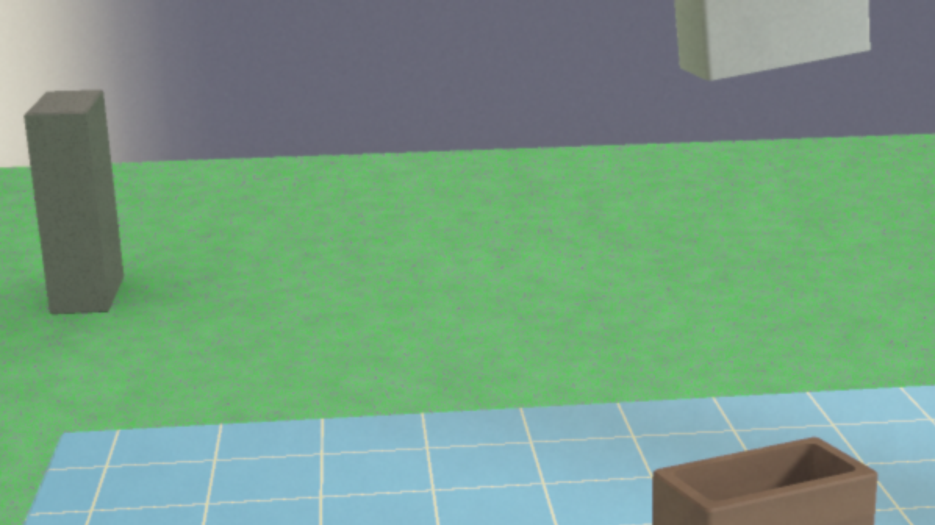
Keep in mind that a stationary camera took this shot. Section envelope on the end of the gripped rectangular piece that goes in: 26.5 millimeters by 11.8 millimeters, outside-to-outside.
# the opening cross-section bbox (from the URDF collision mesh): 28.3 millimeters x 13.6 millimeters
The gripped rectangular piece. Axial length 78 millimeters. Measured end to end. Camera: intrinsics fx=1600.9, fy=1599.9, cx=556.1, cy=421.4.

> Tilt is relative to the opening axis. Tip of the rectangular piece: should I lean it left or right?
Left.

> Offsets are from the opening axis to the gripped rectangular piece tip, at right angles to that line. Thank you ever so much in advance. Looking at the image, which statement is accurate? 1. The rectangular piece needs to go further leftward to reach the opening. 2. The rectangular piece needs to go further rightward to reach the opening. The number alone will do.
2

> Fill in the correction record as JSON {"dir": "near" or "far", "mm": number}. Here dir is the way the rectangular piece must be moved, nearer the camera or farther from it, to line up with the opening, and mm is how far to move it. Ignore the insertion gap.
{"dir": "near", "mm": 1.9}

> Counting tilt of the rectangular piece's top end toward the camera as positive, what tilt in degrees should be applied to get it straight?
-4°

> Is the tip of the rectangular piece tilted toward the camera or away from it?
away
